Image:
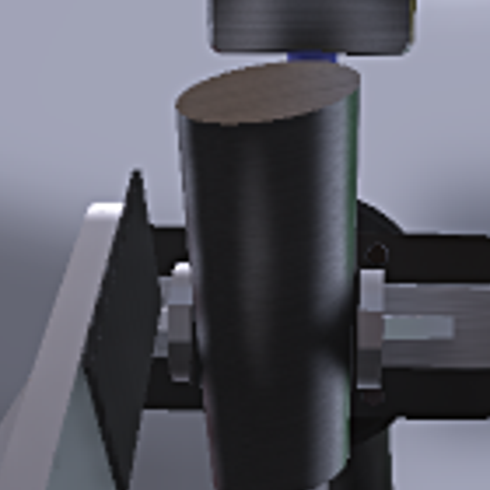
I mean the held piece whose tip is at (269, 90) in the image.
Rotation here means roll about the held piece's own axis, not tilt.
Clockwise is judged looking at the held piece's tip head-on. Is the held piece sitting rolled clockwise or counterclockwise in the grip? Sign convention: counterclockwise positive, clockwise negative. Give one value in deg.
22
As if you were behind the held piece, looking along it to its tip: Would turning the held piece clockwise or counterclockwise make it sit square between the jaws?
Counterclockwise
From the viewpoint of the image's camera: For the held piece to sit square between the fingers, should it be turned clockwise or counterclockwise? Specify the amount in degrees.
Clockwise, 22°
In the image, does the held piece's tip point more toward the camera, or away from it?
Toward
